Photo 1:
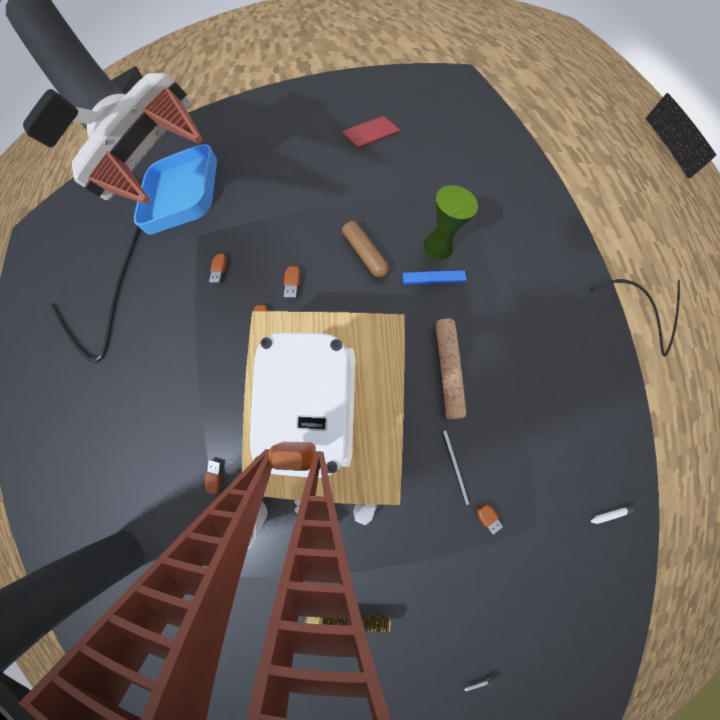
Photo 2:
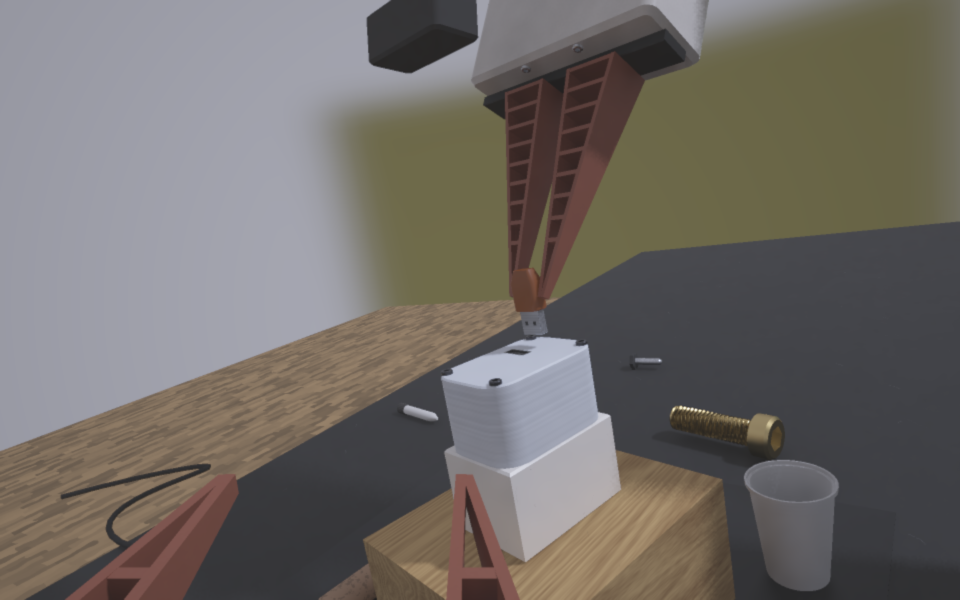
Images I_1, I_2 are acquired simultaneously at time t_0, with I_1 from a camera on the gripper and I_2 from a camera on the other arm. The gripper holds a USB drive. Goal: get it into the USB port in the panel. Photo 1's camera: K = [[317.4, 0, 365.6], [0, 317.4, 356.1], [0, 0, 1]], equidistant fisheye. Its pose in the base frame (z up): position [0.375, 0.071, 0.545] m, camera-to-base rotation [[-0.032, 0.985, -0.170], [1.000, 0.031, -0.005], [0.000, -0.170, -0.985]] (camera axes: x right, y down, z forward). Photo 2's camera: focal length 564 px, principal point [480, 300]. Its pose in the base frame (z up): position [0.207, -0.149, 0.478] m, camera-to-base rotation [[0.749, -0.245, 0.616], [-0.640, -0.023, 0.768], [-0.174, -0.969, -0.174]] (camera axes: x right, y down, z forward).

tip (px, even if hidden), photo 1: [301, 449]
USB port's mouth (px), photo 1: [311, 423]
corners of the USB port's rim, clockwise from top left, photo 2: [504, 352], [512, 349], [530, 351], [522, 355]
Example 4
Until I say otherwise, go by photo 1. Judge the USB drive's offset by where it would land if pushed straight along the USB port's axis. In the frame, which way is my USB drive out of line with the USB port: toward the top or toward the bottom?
bottom
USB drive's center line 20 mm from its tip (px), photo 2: [528, 293]
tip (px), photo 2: [536, 333]
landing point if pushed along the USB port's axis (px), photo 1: [304, 447]
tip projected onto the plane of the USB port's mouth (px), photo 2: [538, 345]
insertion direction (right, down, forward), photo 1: [0.00, 0.17, 0.99]
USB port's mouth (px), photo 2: [517, 352]
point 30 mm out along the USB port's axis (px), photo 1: [297, 426]
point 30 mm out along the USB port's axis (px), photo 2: [507, 291]
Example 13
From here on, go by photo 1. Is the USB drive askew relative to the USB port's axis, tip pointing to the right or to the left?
left
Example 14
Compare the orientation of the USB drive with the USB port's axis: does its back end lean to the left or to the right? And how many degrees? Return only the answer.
3° right
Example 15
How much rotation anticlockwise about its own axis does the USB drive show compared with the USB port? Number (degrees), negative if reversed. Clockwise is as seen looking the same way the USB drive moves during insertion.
+2
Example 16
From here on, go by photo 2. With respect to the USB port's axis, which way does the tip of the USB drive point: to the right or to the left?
right
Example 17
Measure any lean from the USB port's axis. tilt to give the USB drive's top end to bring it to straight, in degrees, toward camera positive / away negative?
+2°
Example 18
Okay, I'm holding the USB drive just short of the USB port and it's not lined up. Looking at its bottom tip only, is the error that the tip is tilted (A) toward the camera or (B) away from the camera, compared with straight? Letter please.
A
